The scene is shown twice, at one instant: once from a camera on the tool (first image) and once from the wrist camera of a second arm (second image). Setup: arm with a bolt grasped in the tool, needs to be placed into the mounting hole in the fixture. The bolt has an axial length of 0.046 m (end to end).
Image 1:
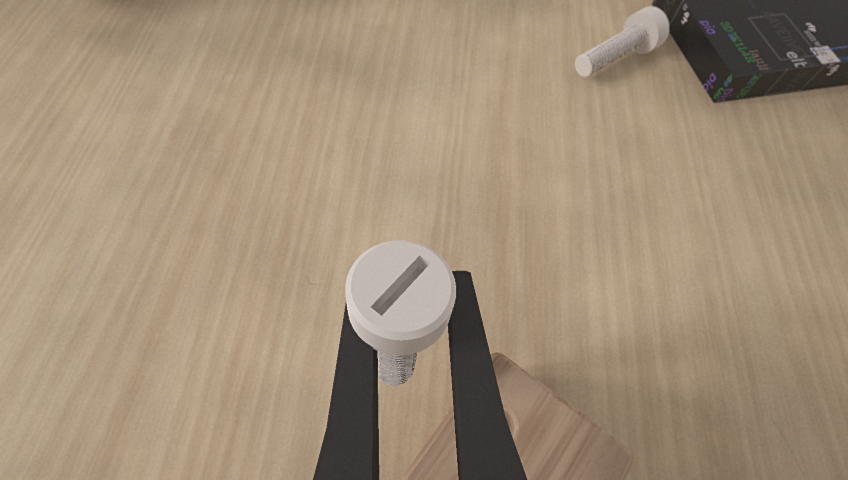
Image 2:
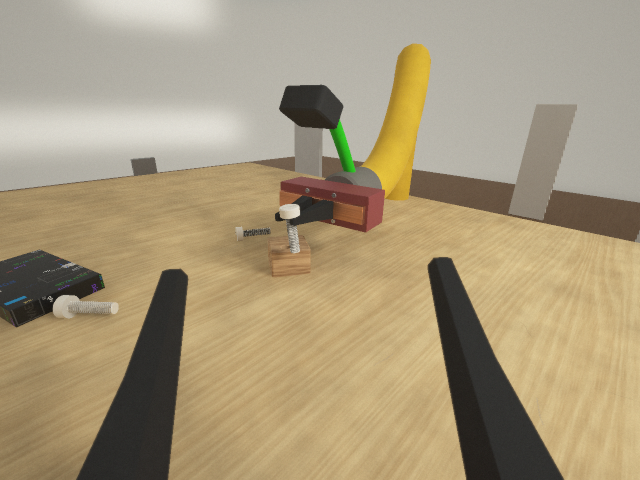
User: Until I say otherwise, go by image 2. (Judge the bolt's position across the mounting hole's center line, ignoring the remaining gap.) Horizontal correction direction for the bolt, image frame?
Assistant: left
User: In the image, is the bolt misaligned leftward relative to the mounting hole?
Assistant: No
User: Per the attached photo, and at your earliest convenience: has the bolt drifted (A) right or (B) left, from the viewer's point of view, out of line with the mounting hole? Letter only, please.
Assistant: A
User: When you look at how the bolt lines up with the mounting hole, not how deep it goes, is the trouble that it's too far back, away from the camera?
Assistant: No
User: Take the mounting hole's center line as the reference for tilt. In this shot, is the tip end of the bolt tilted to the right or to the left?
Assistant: It's tilted to the right.
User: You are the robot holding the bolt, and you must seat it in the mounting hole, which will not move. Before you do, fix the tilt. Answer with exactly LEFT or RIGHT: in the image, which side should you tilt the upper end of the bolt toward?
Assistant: RIGHT
